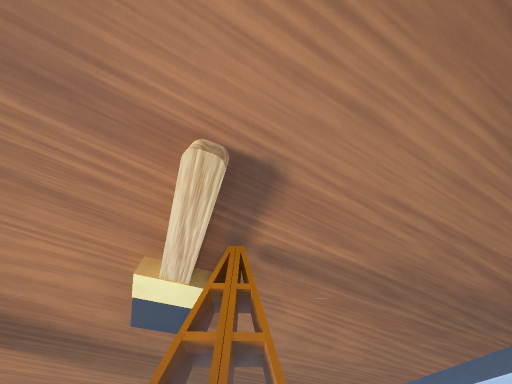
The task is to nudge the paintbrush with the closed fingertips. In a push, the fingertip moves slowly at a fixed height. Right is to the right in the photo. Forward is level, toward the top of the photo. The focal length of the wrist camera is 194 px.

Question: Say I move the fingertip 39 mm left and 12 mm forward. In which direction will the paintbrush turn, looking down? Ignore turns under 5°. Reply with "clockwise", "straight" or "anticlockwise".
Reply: anticlockwise

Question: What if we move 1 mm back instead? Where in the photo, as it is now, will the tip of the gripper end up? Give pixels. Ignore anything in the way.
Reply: (236, 257)

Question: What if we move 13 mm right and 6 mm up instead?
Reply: (259, 264)

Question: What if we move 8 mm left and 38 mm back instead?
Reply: (228, 293)

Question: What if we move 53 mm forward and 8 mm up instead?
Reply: (228, 182)

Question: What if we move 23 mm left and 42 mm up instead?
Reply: (170, 339)
